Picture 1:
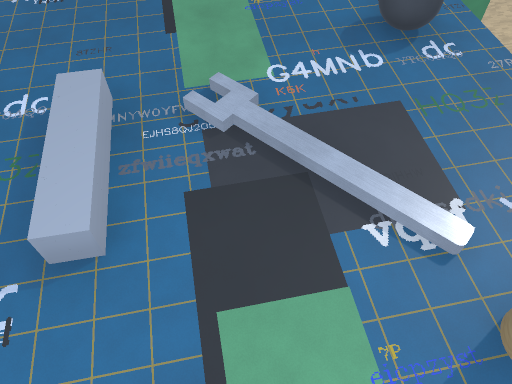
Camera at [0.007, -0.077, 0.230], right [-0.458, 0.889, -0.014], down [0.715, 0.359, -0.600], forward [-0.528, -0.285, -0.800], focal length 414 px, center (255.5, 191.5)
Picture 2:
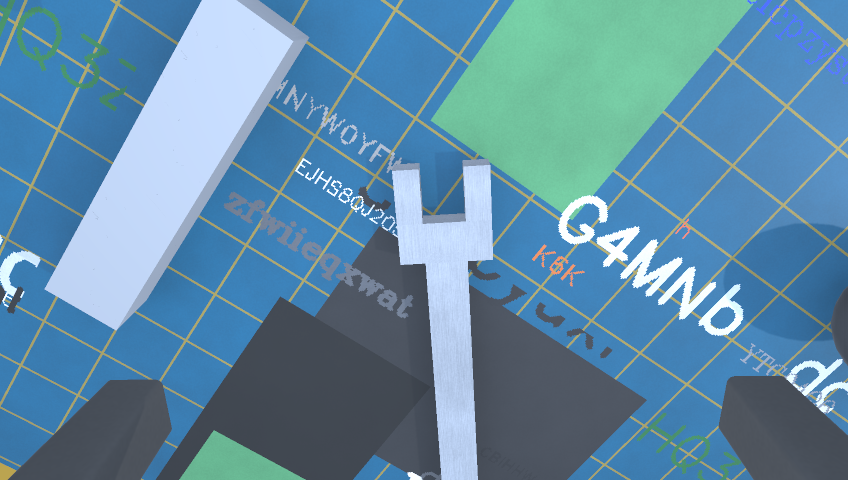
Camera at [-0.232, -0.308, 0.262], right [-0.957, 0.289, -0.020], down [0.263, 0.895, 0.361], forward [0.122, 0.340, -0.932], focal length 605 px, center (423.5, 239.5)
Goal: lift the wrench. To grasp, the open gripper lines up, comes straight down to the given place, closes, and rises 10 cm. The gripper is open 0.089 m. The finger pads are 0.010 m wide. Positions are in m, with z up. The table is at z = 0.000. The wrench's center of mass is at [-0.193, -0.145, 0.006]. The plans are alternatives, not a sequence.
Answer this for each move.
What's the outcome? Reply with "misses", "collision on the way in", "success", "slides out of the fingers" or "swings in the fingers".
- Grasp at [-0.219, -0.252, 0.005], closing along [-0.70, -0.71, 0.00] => collision on the way in
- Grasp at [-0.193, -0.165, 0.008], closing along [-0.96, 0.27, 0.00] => success
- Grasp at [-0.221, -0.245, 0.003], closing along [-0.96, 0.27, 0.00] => swings in the fingers
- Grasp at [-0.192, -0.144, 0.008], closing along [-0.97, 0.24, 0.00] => success
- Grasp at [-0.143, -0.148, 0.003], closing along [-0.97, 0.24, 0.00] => collision on the way in
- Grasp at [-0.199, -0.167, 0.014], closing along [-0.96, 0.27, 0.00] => misses
